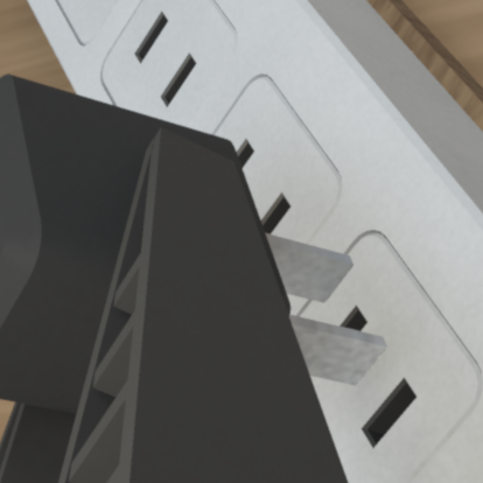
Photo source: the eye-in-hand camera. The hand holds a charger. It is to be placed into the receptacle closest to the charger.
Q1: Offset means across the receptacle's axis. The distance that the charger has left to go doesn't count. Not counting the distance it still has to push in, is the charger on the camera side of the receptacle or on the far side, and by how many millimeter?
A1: On the camera side, 1.2 mm.
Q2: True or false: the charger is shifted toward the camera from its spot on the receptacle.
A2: True
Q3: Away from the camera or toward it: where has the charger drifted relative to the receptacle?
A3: Toward it
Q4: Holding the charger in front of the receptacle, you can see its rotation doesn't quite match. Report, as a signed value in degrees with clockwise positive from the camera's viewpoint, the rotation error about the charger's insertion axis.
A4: +7.7 degrees
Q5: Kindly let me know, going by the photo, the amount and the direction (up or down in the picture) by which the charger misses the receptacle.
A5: Up, 5.5 mm
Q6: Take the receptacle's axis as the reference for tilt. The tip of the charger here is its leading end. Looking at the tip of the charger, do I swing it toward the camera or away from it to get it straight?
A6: Away
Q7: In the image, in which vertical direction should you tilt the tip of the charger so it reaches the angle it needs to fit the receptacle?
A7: Down
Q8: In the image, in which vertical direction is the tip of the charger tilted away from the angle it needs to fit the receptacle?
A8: Up
